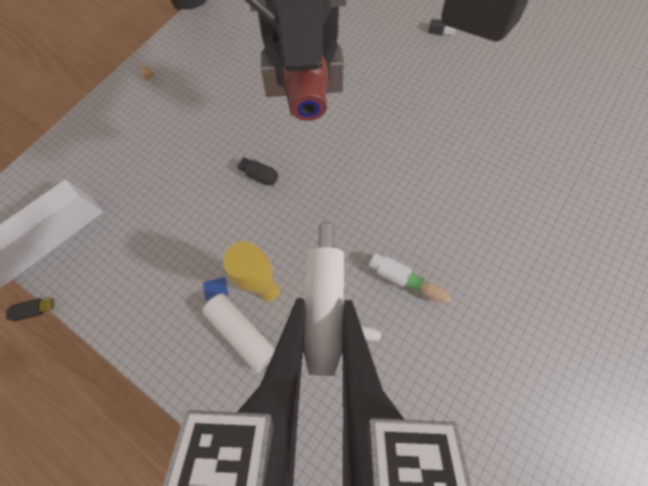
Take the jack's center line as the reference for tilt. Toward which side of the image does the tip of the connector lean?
Right
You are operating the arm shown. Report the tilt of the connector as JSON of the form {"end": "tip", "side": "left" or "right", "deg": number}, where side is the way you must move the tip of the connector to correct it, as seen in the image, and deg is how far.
{"end": "tip", "side": "left", "deg": 7}
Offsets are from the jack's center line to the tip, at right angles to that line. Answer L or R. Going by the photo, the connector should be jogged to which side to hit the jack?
L
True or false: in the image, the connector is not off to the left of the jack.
True
